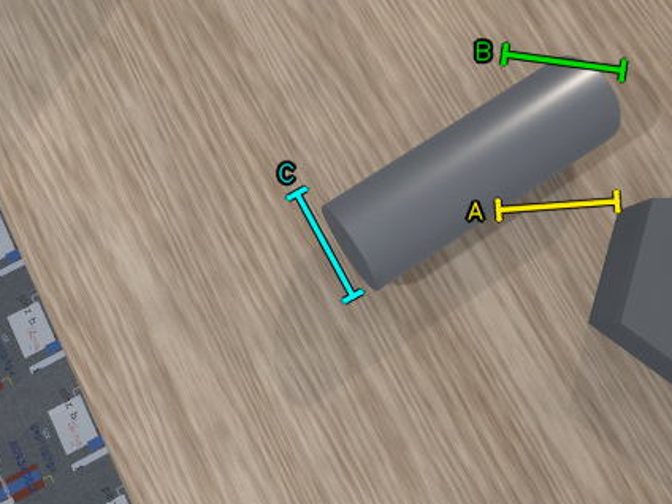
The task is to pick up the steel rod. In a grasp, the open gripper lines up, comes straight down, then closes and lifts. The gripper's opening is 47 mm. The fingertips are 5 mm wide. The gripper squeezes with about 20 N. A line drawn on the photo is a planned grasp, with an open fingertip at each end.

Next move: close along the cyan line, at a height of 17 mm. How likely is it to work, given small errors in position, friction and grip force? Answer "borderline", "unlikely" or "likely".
unlikely
